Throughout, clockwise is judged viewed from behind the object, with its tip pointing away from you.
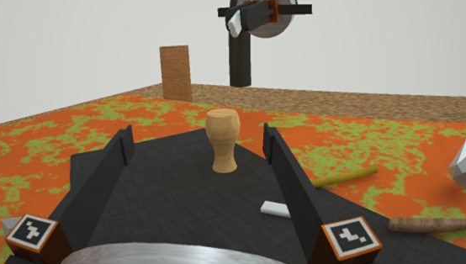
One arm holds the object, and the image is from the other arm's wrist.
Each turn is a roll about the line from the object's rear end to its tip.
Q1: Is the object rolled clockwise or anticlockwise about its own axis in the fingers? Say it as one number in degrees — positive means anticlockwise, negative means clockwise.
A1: -12.9
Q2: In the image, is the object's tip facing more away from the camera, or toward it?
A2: Toward
